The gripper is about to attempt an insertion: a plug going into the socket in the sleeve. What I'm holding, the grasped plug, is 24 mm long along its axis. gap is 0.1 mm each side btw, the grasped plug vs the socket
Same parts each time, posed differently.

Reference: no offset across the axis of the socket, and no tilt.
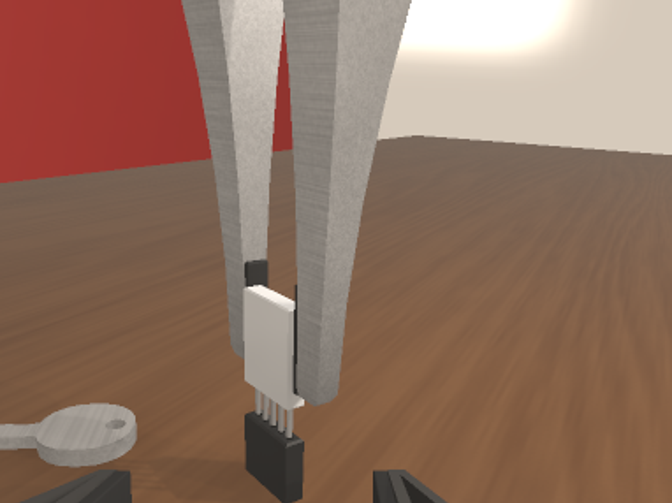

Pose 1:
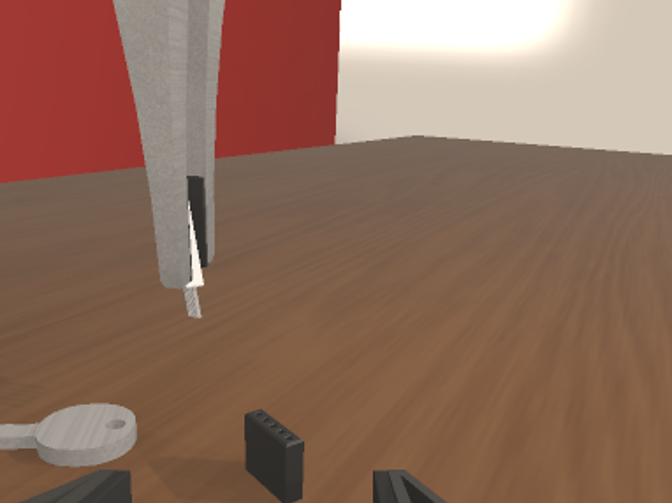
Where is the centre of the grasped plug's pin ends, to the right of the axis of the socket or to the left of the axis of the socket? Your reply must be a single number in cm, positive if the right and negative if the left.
-1.45

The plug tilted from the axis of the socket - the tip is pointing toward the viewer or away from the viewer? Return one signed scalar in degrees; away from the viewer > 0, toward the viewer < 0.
-15

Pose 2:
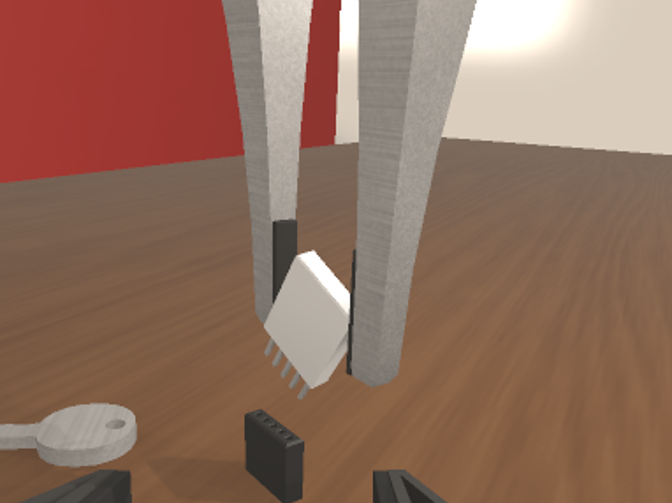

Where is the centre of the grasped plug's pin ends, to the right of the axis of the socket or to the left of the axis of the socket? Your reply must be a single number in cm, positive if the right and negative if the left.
0.16

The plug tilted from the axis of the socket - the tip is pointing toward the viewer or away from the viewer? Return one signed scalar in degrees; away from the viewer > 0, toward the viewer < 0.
29

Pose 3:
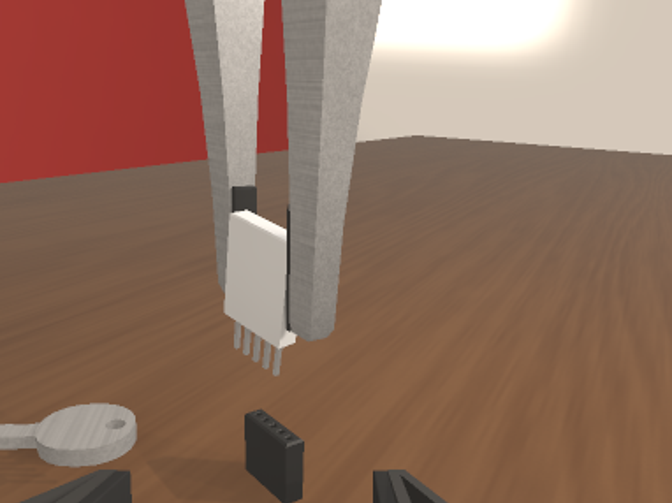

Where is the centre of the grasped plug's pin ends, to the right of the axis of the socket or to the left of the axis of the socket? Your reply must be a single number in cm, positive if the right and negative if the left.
-0.30

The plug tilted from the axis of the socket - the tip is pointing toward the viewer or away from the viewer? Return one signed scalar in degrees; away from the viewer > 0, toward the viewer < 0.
9
